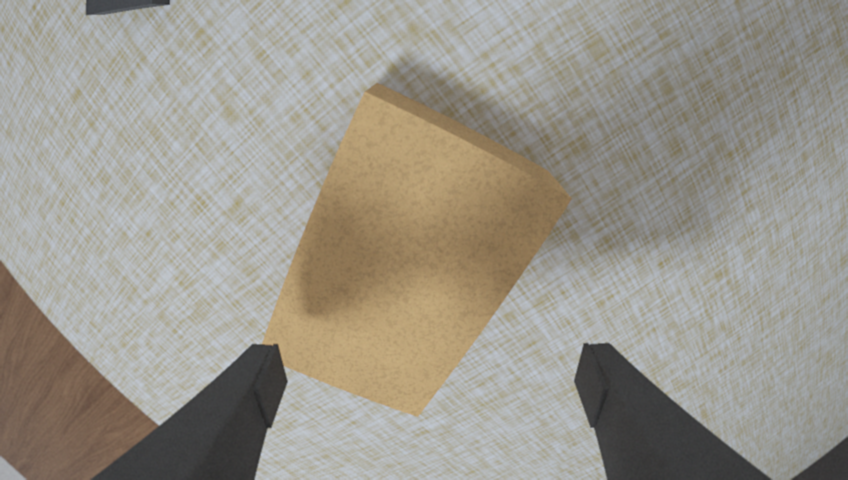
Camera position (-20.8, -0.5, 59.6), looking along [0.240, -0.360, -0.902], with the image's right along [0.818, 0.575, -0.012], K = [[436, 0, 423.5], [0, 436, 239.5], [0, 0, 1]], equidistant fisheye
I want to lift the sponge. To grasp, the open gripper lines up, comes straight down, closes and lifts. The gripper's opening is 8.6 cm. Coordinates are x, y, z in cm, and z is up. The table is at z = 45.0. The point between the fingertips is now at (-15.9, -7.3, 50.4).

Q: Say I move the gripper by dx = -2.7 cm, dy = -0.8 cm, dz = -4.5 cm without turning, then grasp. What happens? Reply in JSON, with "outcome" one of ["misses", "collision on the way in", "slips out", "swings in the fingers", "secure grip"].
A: {"outcome": "collision on the way in"}

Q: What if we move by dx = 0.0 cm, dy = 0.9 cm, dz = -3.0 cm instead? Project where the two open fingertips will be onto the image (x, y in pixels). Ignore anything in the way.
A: (319, 287) and (572, 286)
